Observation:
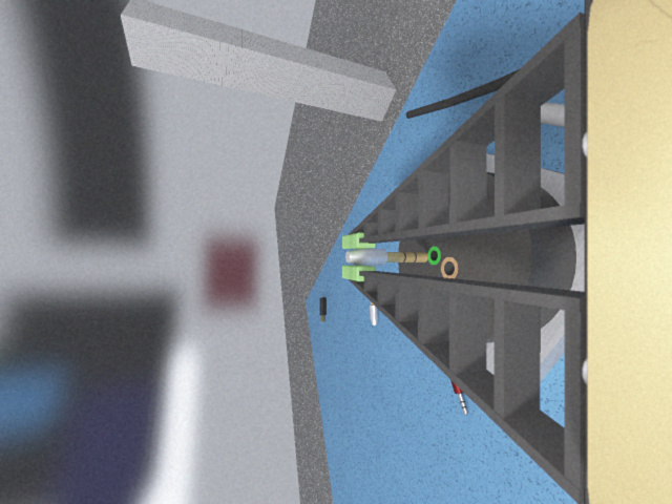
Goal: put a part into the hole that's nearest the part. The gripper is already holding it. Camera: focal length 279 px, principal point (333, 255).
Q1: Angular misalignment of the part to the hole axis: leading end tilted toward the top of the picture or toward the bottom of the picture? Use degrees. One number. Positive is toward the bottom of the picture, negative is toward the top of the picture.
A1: -1.3
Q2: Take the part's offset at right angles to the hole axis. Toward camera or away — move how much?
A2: 3 mm away from the camera.
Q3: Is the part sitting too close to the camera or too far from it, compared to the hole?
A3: Too close
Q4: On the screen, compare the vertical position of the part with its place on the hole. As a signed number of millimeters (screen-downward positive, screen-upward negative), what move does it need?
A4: -1 mm
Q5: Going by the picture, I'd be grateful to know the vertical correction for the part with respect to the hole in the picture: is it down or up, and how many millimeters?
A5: Up, 1 mm
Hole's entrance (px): (434, 255)
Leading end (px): (426, 257)
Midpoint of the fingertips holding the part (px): (350, 256)
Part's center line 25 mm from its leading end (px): (390, 257)
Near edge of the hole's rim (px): (437, 255)
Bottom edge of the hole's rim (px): (433, 261)
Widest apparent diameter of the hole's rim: 11 px
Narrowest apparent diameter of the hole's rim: 8 px
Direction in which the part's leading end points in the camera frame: [0.95, 0.00, 0.32]
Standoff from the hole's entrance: 9 mm
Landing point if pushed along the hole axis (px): (437, 257)
